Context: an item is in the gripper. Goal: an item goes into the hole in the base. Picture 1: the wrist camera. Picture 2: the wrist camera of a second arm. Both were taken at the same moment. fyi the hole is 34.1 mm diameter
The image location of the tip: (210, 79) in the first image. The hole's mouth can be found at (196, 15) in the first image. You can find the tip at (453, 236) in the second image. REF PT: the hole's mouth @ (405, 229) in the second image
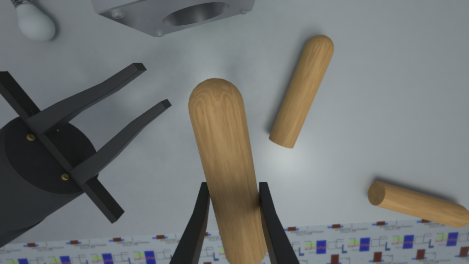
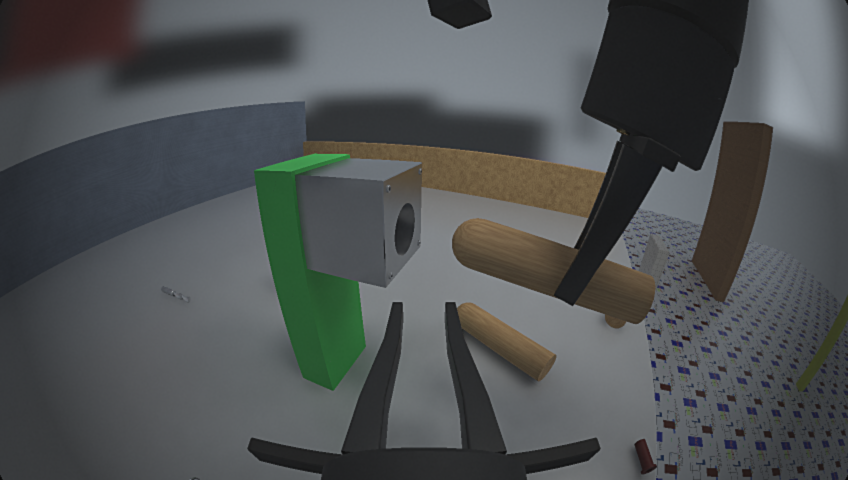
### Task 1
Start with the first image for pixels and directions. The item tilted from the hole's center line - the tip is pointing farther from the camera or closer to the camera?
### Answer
closer
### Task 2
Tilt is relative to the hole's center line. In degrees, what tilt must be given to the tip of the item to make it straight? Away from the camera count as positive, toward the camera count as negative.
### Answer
+9°
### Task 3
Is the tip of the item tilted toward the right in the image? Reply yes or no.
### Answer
yes
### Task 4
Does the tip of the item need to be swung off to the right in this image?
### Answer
No.
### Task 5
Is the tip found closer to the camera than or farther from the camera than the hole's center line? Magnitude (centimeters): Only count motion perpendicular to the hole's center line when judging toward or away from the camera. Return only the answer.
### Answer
closer, 0.1 cm
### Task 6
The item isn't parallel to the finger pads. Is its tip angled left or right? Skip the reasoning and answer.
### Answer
left
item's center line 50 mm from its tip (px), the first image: (227, 161)
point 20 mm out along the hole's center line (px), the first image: (207, 55)
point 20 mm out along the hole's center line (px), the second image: (435, 234)
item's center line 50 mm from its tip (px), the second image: (533, 262)
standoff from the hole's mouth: 3.2 cm
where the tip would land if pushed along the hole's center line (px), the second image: (404, 228)
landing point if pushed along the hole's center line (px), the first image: (193, 15)
